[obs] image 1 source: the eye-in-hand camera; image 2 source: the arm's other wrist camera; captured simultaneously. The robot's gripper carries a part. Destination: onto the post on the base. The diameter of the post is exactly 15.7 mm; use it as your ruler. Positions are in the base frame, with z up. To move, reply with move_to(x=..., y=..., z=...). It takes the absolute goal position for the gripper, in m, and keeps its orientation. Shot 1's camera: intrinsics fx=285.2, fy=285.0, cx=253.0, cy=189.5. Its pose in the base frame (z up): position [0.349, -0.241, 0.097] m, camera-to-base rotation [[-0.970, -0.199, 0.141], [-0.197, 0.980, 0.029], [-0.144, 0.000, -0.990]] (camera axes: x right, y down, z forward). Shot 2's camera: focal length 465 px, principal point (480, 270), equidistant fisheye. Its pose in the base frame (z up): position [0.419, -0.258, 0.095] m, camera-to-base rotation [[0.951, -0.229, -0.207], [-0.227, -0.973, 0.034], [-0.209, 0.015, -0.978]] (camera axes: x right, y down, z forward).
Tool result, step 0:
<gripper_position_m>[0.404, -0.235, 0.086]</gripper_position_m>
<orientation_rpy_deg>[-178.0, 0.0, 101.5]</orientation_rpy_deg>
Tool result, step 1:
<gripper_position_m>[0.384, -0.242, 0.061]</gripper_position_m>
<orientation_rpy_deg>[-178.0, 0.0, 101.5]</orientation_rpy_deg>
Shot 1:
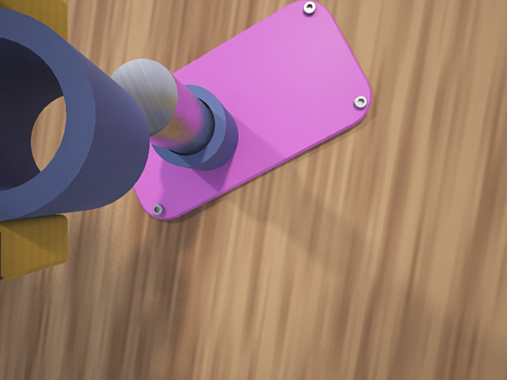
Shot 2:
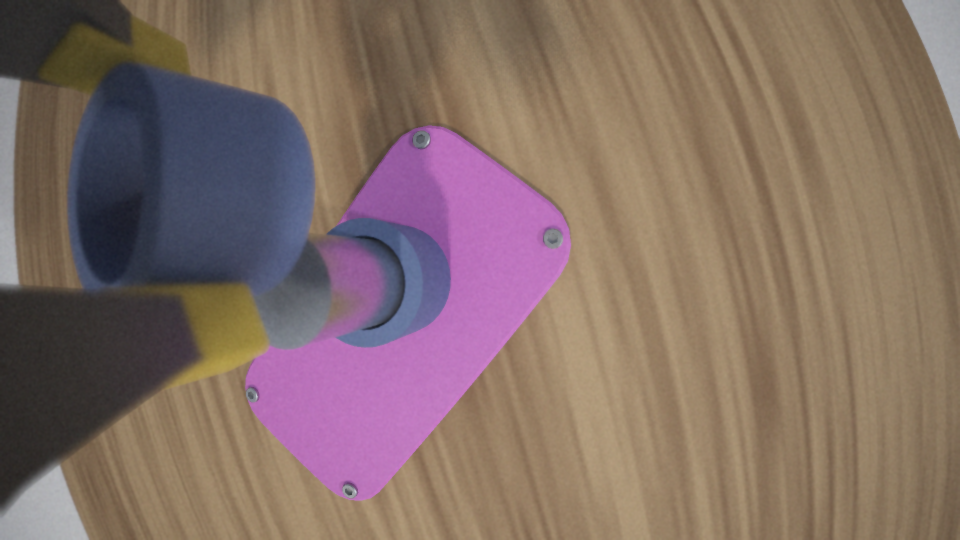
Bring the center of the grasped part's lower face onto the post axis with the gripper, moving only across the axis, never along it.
move_to(x=0.381, y=-0.253, z=0.061)

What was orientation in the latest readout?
[-178.0, 0.0, 101.5]
